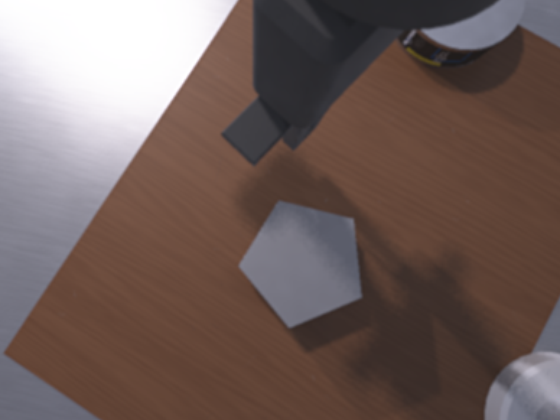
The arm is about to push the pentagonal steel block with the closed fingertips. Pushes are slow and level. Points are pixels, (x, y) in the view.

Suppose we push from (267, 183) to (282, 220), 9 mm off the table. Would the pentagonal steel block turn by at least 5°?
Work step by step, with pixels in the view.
In the view, it goes mostly down.
The center of mass is at (301, 260).
The push's line passes through the center of mass.
Pushing down, through the center of mass, slides it with almost no turn.
Answer: No.
